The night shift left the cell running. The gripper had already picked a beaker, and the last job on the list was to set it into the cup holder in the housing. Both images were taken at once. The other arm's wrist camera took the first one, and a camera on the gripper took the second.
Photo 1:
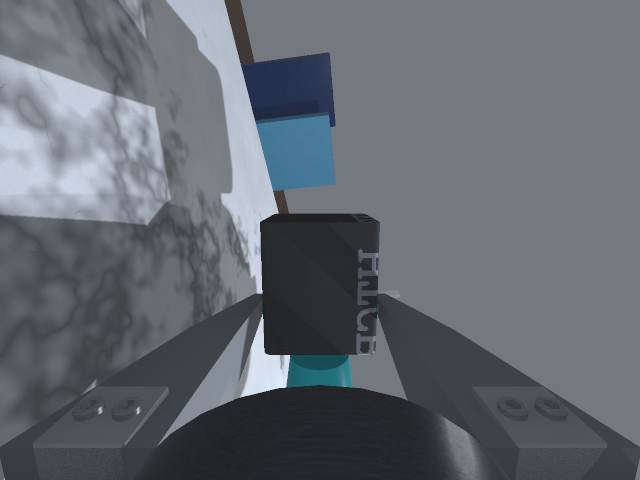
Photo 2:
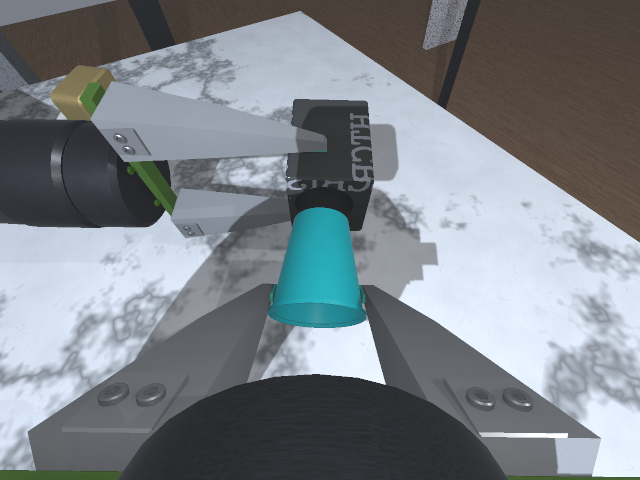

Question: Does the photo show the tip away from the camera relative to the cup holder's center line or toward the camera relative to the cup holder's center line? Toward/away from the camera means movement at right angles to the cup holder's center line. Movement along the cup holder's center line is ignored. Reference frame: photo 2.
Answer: away

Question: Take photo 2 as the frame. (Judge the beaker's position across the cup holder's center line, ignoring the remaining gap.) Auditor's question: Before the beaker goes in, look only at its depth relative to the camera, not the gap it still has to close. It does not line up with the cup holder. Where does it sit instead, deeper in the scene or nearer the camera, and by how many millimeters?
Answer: Deeper in the scene, 3.2 mm

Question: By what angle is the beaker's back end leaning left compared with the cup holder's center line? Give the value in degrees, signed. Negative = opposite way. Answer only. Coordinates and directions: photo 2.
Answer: 0.8

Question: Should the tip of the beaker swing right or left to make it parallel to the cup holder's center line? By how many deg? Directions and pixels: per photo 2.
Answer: left, 0.8°
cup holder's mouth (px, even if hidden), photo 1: [325, 334]
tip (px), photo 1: [319, 353]
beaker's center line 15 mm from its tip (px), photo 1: [319, 376]
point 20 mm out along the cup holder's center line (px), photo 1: [325, 366]
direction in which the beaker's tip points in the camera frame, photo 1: [0.00, -0.99, -0.16]
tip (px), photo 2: [321, 223]
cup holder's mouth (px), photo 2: [323, 205]
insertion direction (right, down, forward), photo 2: [0.02, -0.88, 0.48]
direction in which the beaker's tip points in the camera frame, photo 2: [0.04, -0.88, 0.48]
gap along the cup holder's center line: 10.9 mm
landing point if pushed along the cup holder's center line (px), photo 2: [321, 208]
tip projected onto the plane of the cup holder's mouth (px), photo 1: [319, 335]

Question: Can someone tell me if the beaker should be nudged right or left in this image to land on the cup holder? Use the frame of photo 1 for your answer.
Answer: It should be nudged right.

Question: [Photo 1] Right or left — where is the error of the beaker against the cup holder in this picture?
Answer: Left
